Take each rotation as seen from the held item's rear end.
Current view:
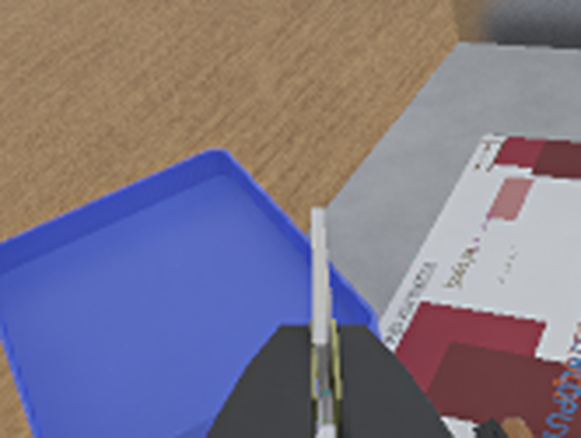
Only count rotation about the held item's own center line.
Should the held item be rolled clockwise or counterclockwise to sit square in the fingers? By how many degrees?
5 degrees clockwise
